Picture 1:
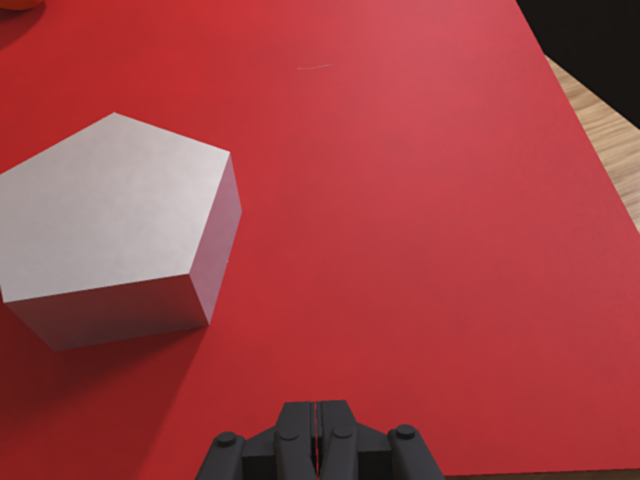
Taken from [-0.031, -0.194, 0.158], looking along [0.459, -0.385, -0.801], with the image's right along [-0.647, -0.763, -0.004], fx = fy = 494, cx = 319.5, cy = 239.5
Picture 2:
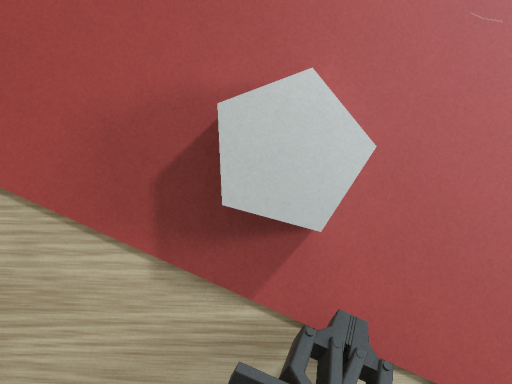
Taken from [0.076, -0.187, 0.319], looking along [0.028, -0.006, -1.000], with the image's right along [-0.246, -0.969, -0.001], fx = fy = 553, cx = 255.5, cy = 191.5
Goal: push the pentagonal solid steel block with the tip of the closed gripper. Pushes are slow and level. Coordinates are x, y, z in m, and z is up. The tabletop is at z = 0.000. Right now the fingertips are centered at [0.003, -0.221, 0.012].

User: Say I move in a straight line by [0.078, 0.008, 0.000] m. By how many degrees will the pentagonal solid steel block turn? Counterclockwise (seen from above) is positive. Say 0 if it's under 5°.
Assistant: 0

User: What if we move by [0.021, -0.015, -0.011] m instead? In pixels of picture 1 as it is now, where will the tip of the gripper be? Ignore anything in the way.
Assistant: [309, 356]

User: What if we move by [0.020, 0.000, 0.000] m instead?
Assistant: [273, 372]
